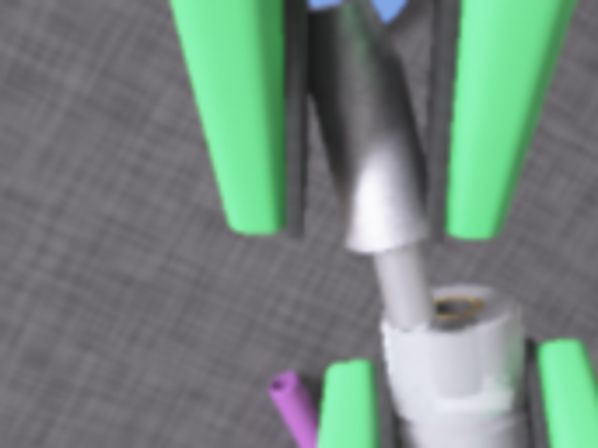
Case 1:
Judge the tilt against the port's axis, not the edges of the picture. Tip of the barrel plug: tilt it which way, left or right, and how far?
6° to the left
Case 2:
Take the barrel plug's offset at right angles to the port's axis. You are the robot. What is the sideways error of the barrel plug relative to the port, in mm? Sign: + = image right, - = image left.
-4.4 mm
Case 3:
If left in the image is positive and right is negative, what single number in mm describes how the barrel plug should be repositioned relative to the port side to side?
-4.4 mm
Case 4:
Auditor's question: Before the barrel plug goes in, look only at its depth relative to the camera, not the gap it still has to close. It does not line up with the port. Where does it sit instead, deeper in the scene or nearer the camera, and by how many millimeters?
Nearer the camera, 12.4 mm
